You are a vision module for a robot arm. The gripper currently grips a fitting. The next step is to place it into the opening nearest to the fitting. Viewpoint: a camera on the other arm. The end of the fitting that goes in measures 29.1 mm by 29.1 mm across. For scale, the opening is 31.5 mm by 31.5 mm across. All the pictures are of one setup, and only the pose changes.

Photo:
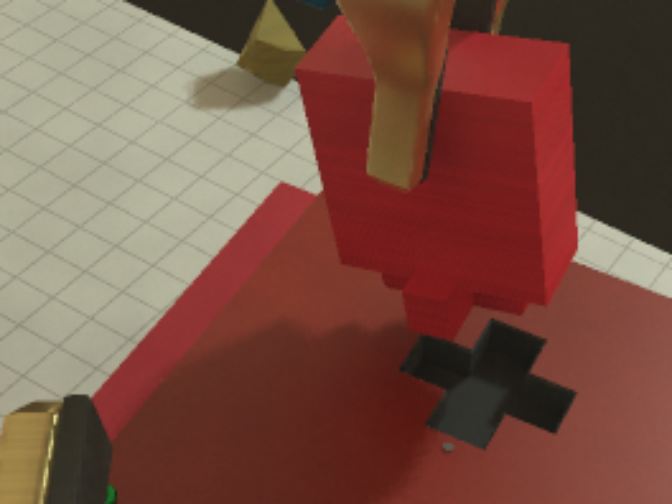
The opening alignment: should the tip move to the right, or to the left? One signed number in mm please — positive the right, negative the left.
8.4
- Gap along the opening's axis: 11.7 mm

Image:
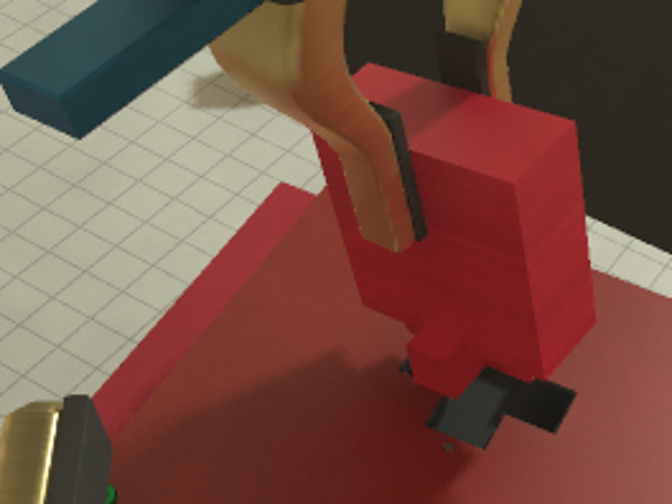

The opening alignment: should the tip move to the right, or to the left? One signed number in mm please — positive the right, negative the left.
2.6
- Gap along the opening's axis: 9.6 mm

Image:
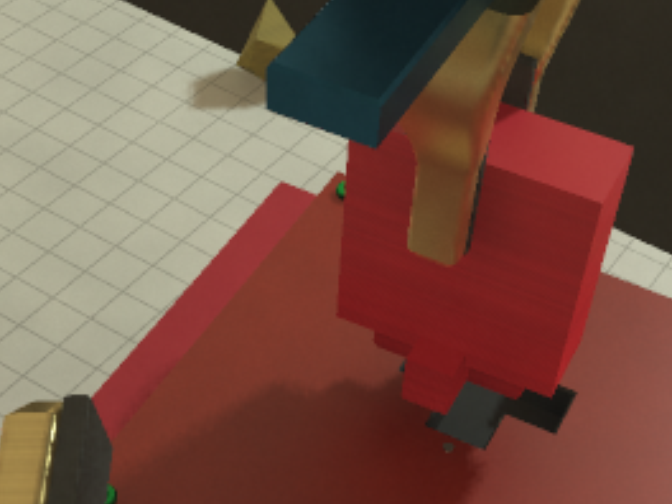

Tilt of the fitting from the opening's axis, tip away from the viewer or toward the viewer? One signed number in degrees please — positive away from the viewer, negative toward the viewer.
-1.1

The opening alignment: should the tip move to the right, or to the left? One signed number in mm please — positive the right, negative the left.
7.1
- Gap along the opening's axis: 8.4 mm

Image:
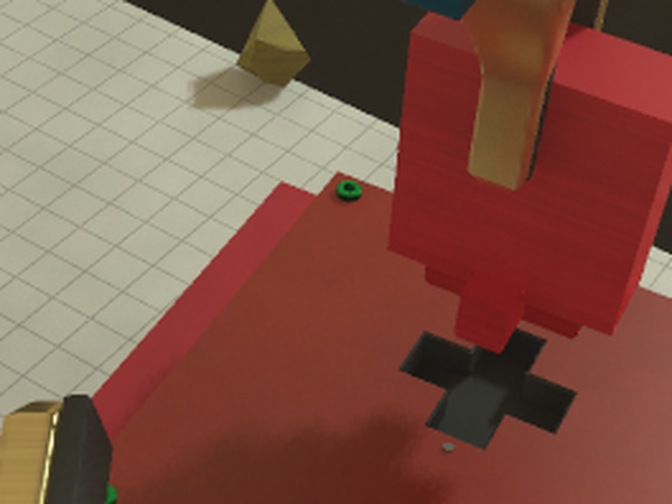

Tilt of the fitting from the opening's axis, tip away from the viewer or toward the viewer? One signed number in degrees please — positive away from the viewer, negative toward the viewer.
0.0

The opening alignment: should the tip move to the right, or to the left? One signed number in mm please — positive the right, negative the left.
-0.2
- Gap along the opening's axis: 22.2 mm

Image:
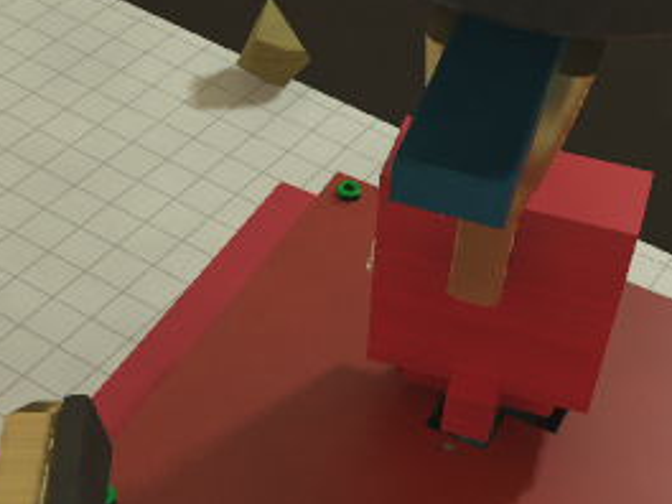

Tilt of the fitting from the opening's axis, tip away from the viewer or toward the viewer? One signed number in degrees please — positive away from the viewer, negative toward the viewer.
0.7

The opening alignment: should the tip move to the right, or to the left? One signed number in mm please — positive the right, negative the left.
1.3
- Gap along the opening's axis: 1.5 mm

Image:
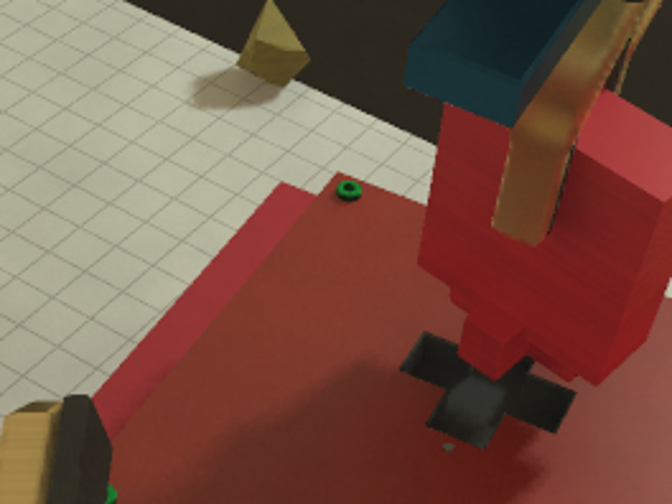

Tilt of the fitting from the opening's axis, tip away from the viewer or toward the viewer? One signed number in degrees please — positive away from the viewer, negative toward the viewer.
1.1

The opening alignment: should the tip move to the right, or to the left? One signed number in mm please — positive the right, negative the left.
-4.2
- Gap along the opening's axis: 9.9 mm
